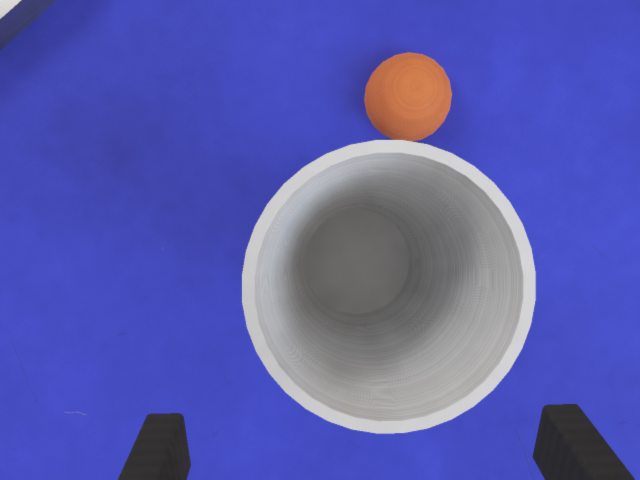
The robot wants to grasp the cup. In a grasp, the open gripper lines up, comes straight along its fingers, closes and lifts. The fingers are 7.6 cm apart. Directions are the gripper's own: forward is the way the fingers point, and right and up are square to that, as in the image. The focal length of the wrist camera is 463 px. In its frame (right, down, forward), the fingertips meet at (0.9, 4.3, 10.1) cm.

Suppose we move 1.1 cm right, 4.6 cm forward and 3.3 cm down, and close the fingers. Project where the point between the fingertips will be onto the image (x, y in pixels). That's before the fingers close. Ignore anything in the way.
(378, 407)

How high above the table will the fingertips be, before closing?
7.6 cm

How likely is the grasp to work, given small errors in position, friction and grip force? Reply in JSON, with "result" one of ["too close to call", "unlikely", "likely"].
{"result": "unlikely"}

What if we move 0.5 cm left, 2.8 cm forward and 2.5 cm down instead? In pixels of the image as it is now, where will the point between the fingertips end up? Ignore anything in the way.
(334, 429)
